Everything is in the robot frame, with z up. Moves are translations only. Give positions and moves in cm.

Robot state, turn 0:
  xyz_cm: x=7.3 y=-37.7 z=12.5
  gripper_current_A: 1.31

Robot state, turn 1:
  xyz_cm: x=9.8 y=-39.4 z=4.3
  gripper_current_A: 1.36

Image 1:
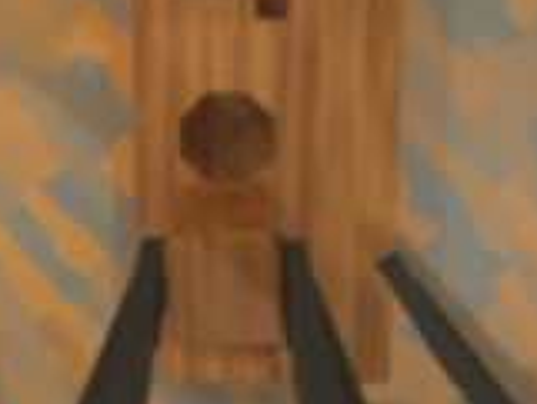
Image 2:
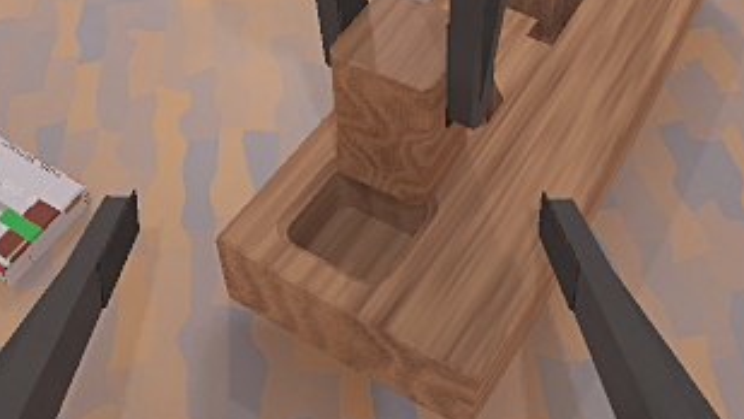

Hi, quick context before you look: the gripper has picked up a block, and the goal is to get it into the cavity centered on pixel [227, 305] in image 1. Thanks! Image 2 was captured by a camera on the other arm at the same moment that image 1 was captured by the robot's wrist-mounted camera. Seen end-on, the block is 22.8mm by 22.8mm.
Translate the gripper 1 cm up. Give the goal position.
x=9.8 y=-39.4 z=5.3
